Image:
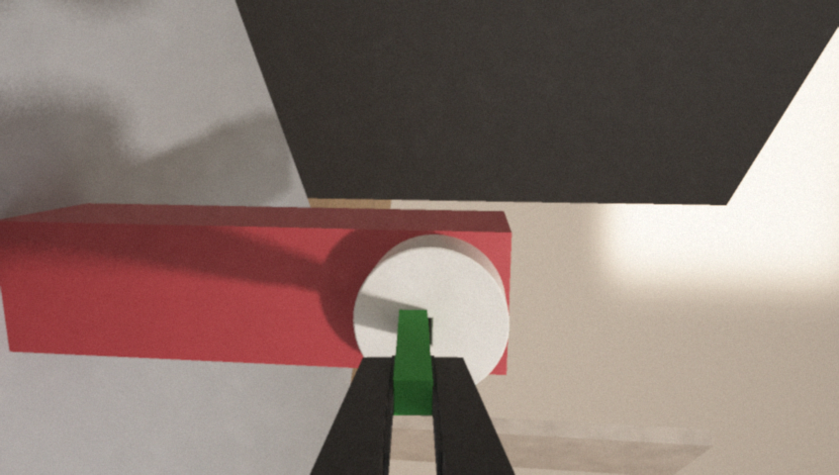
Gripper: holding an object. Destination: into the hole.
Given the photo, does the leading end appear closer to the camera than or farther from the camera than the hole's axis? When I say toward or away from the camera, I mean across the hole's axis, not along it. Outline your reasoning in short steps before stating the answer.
Leading end at (413, 322), hole at (417, 331)
Gap along the axis ≈ 0.6 mm
Pushed straight in, it lands at (413, 322)
Its miss has a component of 7.5 px closer to the camera
Scale that way ≈ 3.4 px/mm
Offset = 7.5 / 3.4 = 2.2 mm
Answer: closer
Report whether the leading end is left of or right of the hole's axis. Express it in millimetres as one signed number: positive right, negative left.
-1.8
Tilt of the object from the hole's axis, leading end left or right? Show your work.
Leading end at (413, 322)
30 mm back along its center line: (413, 368)
If it were straight, that would be at (398, 367)
The difference has a component of 14.0 px right
At about 4.46 px/mm, that's 14.0 / 4.46 = 3.1 mm
Its back end leans asin(3.1 / 30) = 6° that way, so its leading end points left
Answer: left
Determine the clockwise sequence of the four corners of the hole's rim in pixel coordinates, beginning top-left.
(403, 317), (431, 318), (431, 345), (403, 344)
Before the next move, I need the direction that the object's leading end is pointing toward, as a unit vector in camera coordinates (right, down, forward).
[-0.01, -0.19, 0.98]
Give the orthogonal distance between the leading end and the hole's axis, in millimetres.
2.9 mm
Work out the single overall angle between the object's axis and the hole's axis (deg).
6°
